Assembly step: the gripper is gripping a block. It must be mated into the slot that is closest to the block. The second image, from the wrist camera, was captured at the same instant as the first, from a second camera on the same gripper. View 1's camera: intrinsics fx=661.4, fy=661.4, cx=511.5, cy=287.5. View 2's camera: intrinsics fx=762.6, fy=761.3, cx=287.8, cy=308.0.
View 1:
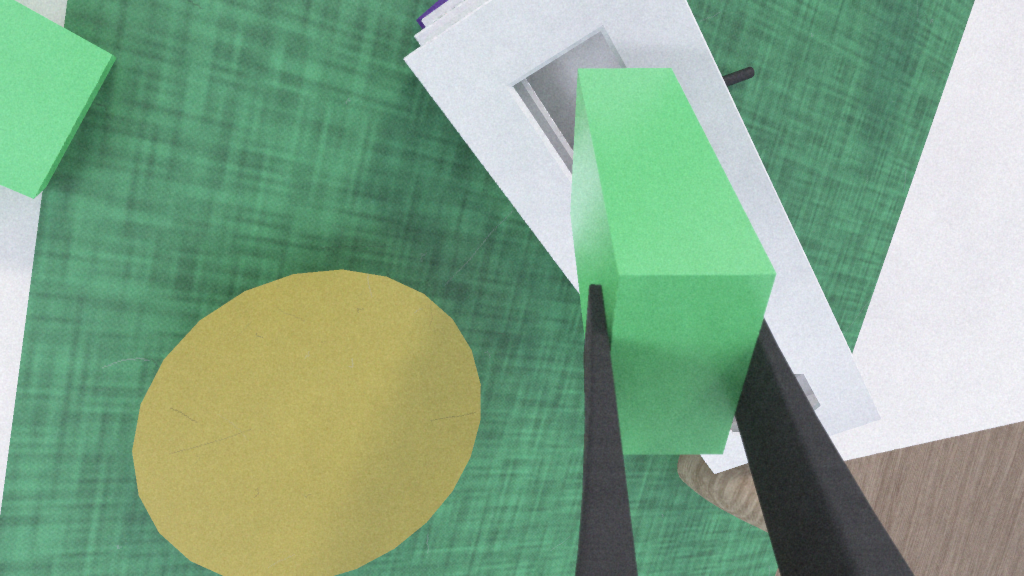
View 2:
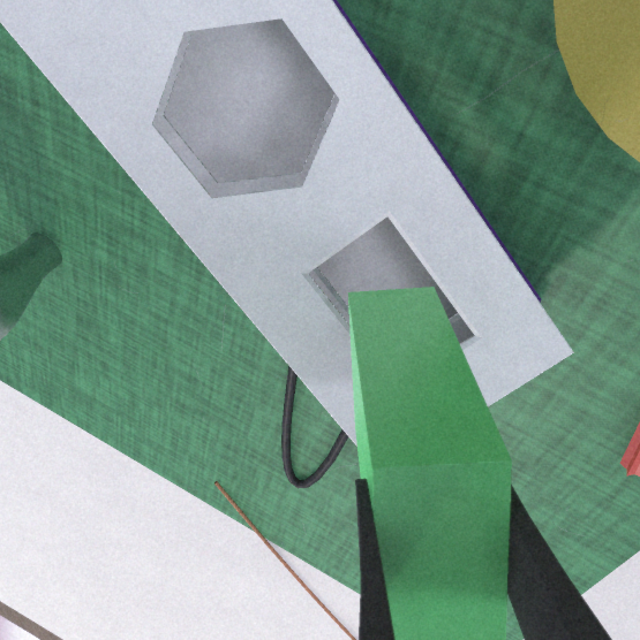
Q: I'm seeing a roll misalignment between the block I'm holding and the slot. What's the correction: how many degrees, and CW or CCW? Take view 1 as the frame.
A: 33° CCW
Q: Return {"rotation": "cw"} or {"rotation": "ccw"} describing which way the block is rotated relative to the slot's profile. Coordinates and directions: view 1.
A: {"rotation": "cw"}
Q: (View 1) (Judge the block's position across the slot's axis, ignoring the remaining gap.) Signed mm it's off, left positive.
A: -4.7 mm
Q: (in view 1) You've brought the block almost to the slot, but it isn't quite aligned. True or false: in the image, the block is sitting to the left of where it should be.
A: False
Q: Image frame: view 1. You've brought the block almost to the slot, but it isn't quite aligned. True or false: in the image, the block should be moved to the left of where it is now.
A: True
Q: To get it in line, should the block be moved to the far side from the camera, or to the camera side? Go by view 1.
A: To the far side from the camera, 5.1 mm.
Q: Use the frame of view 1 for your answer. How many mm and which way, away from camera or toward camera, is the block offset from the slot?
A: 5.1 mm toward the camera.
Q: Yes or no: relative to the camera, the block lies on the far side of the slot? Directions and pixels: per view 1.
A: No
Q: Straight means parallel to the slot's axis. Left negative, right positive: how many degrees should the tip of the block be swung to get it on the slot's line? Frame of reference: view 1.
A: 2°
